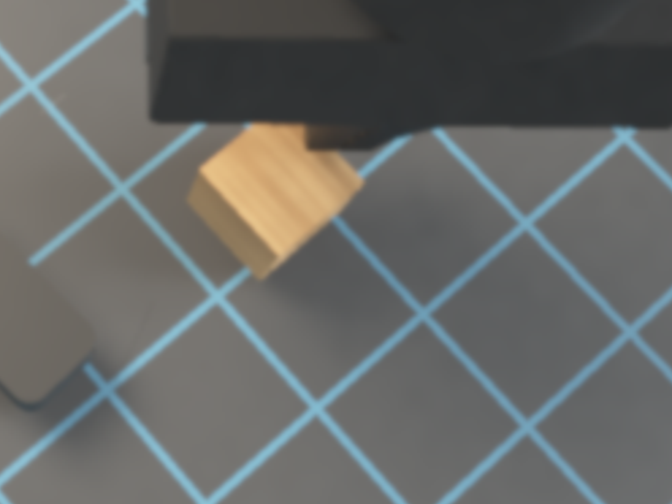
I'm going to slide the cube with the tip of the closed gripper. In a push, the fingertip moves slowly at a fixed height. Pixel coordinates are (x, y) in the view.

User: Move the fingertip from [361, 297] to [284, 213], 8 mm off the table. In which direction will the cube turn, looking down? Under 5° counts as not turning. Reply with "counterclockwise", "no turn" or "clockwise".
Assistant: no turn
